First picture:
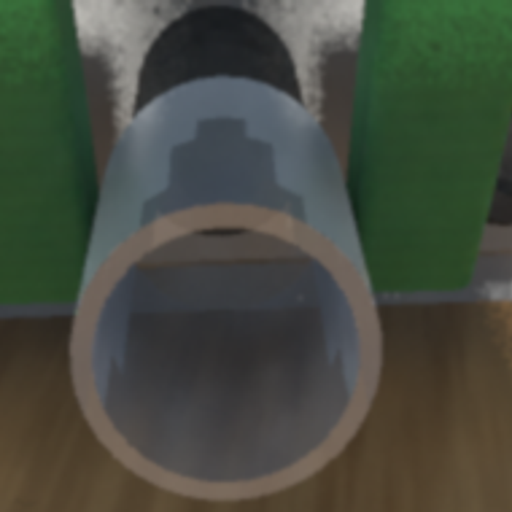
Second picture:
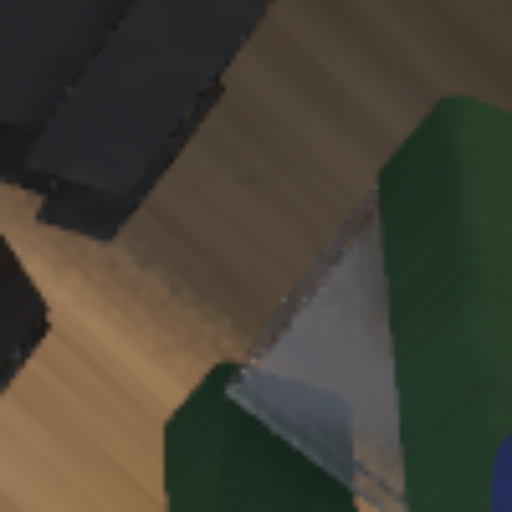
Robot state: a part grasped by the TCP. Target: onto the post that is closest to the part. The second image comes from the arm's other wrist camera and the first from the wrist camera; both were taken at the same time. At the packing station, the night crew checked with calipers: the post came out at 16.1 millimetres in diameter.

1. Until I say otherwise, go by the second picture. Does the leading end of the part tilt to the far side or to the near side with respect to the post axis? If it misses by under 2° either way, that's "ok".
ok
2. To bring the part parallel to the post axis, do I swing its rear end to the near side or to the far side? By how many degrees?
0°
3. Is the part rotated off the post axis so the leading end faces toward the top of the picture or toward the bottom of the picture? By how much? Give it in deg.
0°
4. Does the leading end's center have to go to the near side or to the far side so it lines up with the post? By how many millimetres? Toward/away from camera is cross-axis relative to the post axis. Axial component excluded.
0 mm
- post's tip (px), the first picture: [220, 161]
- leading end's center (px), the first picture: [222, 209]
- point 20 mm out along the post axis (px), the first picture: [224, 244]
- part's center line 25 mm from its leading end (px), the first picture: [225, 341]
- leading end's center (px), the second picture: [312, 275]
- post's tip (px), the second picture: [167, 166]
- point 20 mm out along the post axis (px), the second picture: [410, 352]
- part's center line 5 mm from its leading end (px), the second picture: [372, 322]
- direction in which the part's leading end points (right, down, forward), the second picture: [-0.79, -0.61, -0.05]
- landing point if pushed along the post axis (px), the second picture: [168, 165]
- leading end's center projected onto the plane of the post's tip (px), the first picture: [220, 163]
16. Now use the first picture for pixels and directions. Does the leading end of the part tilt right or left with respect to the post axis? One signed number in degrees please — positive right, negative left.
1
